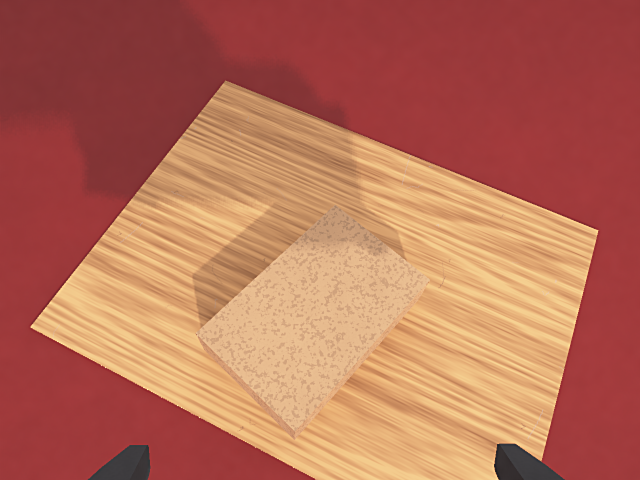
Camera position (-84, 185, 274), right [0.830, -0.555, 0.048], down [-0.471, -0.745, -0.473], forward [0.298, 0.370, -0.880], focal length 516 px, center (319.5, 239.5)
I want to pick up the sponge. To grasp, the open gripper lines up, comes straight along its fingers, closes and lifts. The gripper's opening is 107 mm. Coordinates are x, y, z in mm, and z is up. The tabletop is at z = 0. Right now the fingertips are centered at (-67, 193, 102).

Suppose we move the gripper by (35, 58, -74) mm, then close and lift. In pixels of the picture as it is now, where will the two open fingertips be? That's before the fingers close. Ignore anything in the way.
(200, 323) and (416, 325)

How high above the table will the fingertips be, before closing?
28 mm

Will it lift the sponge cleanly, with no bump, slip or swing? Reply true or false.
false
